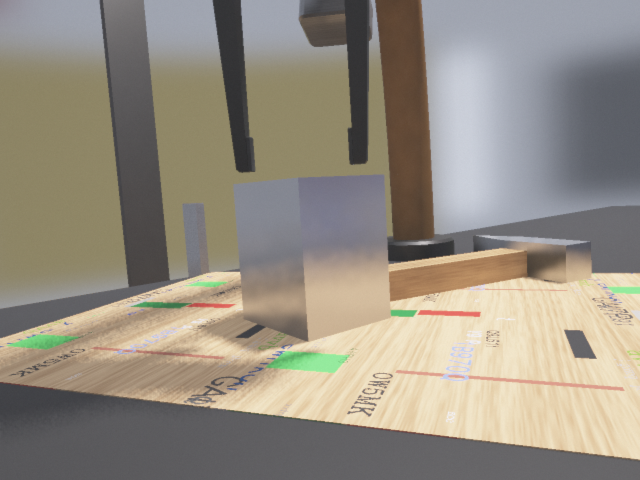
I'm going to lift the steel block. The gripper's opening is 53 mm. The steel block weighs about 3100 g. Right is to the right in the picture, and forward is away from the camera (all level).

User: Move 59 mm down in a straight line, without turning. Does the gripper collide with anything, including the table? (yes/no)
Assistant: no
